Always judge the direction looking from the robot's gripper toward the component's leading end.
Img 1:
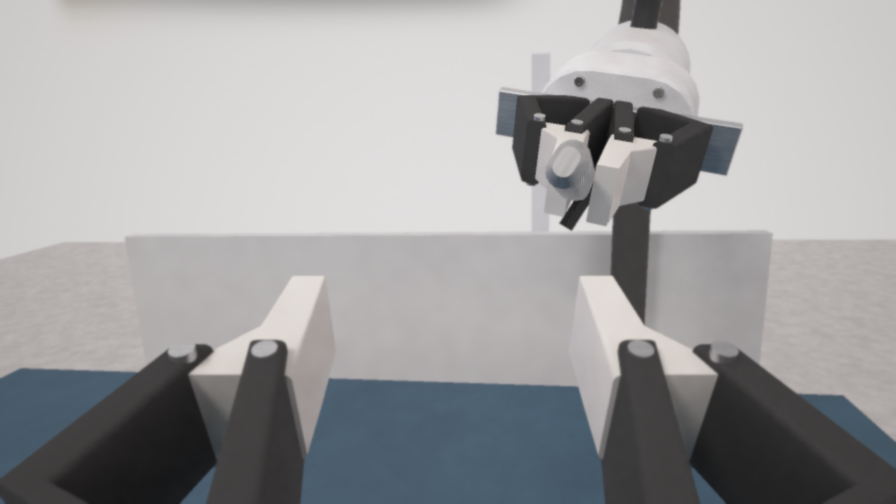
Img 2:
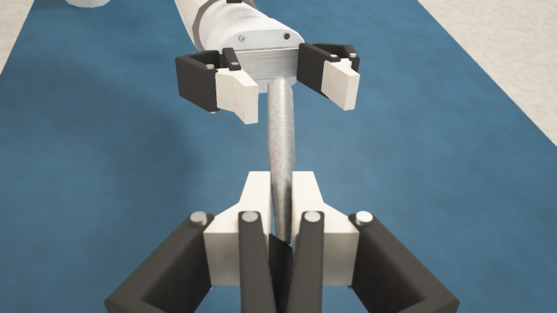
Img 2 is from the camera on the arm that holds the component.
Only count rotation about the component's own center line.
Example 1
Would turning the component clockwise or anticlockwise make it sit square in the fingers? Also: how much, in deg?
19 degrees clockwise

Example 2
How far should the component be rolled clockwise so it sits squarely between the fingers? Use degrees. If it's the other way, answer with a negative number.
19
